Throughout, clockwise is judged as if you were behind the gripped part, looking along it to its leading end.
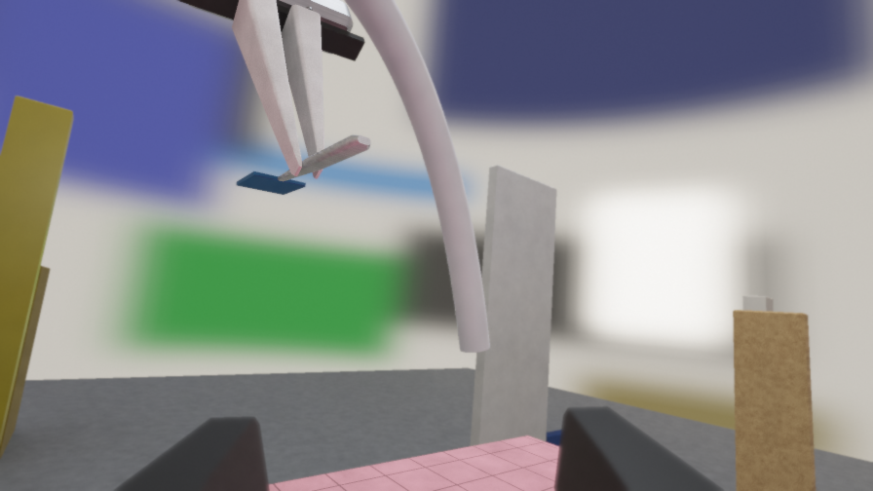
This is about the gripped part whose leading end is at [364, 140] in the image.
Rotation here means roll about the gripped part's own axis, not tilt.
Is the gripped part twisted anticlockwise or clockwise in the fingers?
Anticlockwise
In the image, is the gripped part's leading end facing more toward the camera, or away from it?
Toward
